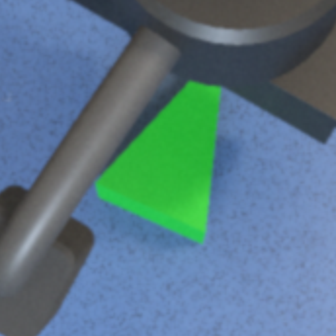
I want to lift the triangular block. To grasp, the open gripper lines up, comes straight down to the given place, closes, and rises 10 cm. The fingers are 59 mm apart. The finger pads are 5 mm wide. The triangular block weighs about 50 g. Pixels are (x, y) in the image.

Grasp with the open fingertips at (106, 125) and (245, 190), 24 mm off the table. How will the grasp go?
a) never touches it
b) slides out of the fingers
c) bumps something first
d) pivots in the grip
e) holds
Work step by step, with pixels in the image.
Way in: clear.
The fingers overlap it by 12 mm from their tips.
Width at the pads: 31 mm
Once gripped, the pads press on it about 20° from head-on.
Weight: about 50 g
Center of mass: (175, 160), 1 mm horizontally from the middle of where it's gripped
The pads can hold that.
Answer: e
